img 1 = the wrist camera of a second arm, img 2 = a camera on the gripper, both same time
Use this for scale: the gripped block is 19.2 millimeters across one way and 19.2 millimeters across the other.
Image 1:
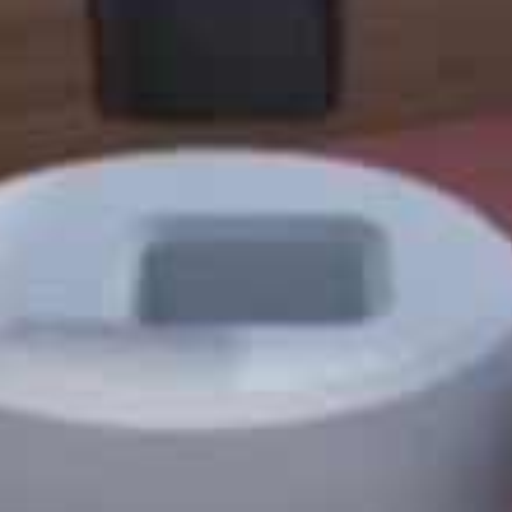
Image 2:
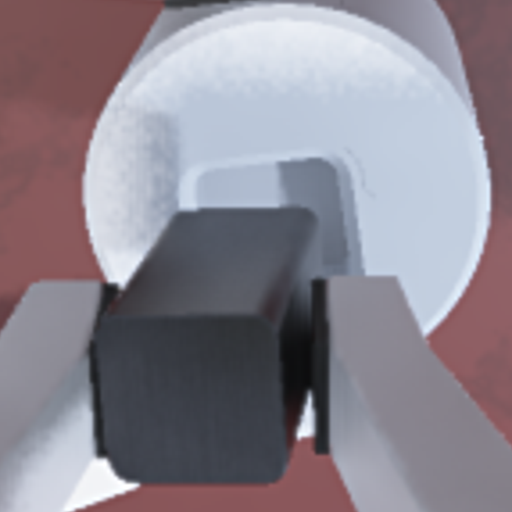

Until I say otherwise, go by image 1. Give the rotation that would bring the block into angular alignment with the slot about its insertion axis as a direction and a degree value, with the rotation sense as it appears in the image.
anticlockwise 4 deg

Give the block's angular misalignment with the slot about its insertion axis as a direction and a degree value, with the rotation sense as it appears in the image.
clockwise 4 deg

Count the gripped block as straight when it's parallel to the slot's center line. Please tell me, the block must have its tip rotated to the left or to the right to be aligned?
To the left.

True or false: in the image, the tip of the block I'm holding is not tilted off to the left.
True

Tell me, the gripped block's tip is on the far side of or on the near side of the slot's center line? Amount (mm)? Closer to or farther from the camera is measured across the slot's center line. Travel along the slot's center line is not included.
Near side, 1.6 mm

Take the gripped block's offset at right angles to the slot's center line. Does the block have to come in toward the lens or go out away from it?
out

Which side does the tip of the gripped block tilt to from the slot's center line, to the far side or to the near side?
Far side

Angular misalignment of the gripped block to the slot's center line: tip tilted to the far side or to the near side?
Far side
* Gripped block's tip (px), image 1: (228, 76)
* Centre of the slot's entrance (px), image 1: (250, 265)
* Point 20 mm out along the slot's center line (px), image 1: (248, 39)
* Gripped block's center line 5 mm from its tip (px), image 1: (224, 19)
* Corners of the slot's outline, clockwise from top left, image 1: (142, 221), (363, 221), (371, 314), (122, 315)
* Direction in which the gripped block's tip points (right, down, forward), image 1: [0.04, 0.92, 0.40]
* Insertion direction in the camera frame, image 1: [0.00, 0.95, 0.31]
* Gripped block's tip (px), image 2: (248, 279)
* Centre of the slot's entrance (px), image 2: (272, 236)
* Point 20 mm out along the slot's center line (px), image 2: (262, 298)
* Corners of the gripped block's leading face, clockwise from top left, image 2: (166, 208), (319, 205), (329, 349), (180, 350)
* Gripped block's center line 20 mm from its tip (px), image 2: (216, 347)
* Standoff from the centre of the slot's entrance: 17.4 mm
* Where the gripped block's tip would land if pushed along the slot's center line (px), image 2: (258, 226)
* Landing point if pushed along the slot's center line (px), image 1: (230, 273)

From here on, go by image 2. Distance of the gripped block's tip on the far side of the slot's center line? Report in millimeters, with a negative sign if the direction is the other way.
-1.0

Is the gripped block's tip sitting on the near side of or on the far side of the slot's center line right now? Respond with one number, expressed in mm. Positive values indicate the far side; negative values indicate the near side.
-1.0
